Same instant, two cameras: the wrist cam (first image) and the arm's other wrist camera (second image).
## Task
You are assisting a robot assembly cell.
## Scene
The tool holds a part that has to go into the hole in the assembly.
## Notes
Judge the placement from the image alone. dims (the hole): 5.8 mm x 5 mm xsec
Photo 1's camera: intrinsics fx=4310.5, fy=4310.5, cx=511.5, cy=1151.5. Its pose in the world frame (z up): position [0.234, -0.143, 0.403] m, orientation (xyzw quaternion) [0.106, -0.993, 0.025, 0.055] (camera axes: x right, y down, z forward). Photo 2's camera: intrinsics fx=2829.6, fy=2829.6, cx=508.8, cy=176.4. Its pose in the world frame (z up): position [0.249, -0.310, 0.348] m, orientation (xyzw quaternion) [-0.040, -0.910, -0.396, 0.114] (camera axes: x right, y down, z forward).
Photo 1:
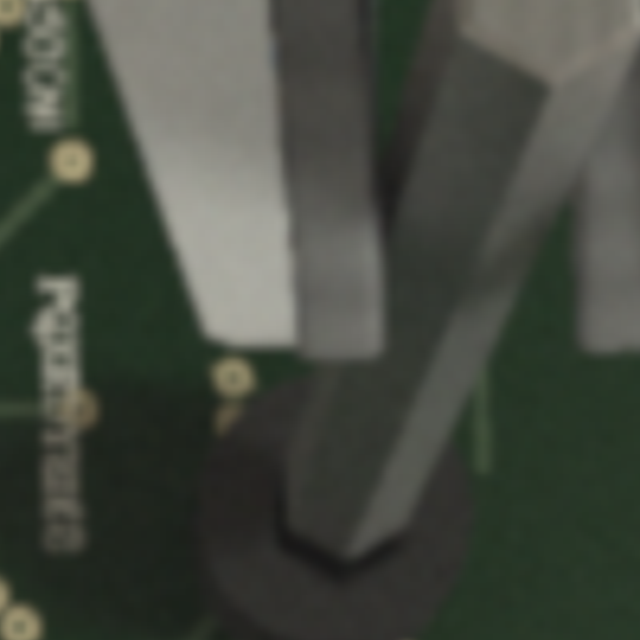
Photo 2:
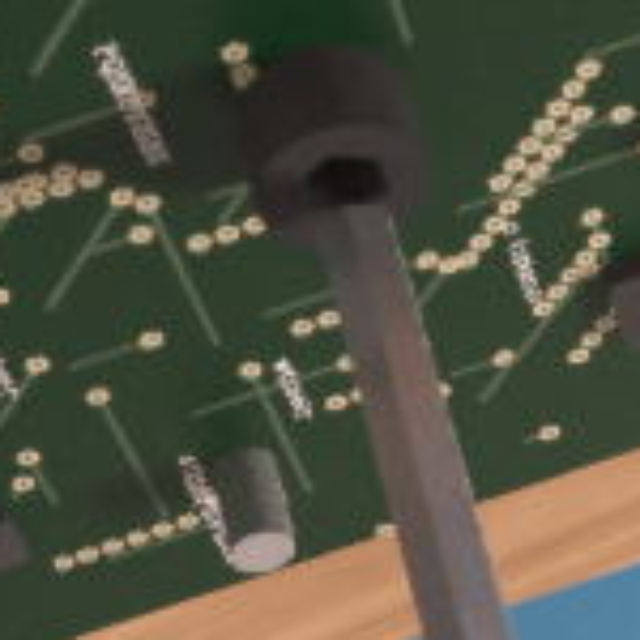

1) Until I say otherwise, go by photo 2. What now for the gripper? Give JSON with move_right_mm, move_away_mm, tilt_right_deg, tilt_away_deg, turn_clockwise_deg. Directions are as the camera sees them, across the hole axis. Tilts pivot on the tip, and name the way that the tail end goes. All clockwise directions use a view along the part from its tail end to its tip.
{"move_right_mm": -0.1, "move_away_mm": 0.0, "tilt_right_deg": 0, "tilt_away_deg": 0, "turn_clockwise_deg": 0}
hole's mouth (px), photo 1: [335, 510]
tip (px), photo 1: [344, 495]
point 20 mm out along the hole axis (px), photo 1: [375, 408]
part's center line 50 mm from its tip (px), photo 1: [475, 168]
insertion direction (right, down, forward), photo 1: [-0.11, 0.04, 0.99]
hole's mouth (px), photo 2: [341, 188]
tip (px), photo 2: [354, 226]
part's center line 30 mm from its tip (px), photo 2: [462, 614]
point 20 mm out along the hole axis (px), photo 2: [409, 430]
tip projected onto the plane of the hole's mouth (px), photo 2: [343, 188]
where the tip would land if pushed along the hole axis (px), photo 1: [338, 511]
